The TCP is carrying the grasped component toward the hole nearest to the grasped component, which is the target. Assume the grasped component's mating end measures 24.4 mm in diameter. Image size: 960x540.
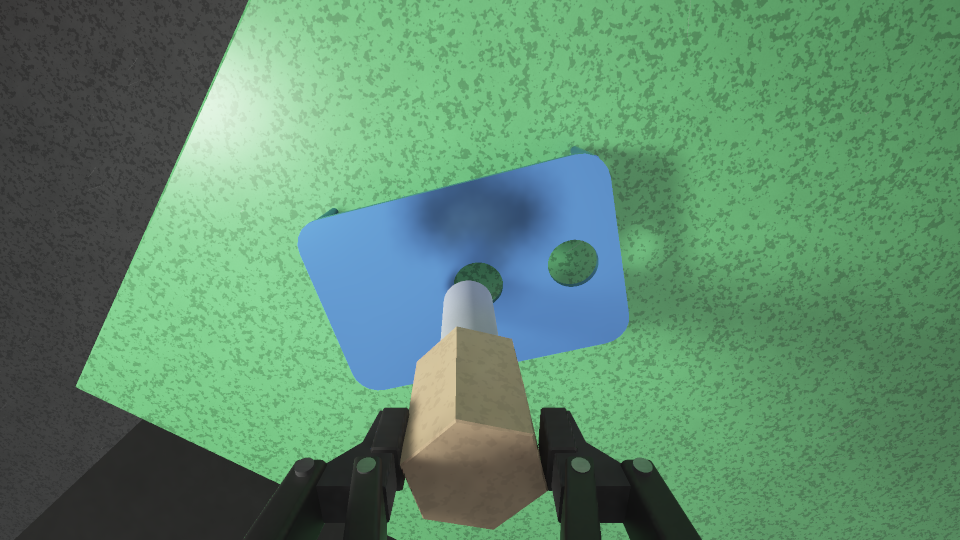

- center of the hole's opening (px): (478, 285)
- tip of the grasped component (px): (468, 303)
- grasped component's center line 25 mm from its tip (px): (469, 328)
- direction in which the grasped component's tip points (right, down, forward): [-0.05, -0.37, 0.93]
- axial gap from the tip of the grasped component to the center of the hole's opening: 8 mm
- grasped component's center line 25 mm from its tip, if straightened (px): (466, 328)
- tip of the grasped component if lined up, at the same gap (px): (478, 292)
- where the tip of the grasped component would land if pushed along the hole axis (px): (468, 295)
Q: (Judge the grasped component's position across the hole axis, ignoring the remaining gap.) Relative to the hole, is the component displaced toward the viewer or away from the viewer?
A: Away from the viewer
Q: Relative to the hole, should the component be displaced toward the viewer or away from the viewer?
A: Toward the viewer
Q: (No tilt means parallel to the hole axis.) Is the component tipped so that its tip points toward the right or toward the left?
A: Its tip points toward the left.
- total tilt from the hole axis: 2.7°
